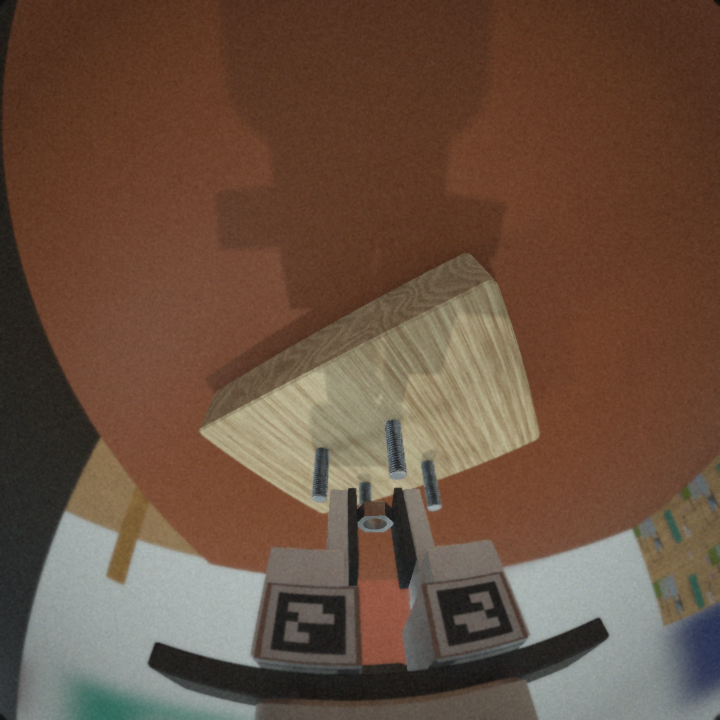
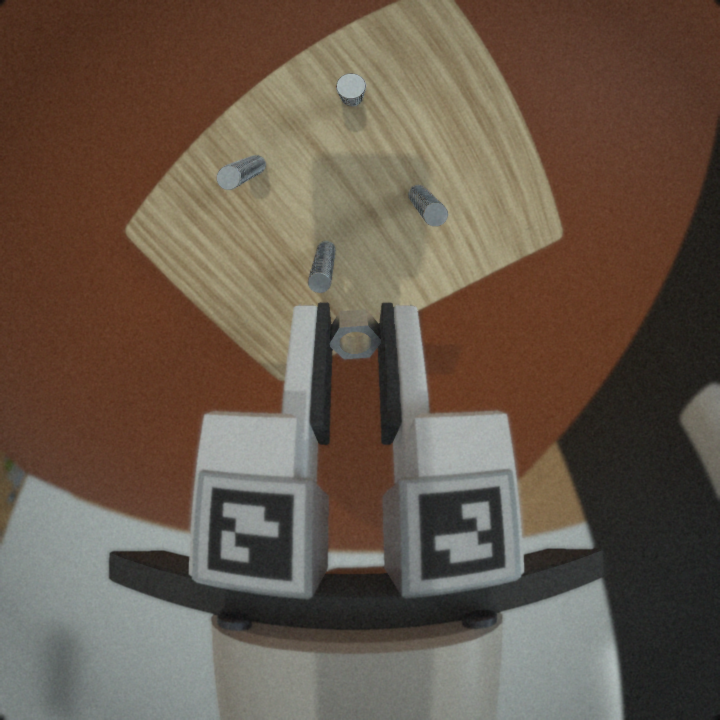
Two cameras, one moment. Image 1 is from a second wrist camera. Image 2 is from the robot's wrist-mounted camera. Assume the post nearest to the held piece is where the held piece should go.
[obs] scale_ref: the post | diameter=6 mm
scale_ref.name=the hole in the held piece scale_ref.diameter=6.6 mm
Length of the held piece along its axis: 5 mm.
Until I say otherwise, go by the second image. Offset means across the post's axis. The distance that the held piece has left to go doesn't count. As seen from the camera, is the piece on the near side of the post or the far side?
far
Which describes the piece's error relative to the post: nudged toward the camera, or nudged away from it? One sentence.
It's nudged away from the camera.
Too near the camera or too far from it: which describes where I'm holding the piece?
Too far from it.
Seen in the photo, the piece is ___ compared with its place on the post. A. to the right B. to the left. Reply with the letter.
A
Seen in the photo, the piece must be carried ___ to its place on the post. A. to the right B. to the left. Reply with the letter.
B
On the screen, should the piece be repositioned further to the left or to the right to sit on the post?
It should be repositioned further to the left.
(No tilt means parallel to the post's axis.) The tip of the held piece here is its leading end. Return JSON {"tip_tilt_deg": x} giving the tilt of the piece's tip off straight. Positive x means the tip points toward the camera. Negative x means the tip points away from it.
{"tip_tilt_deg": 8}
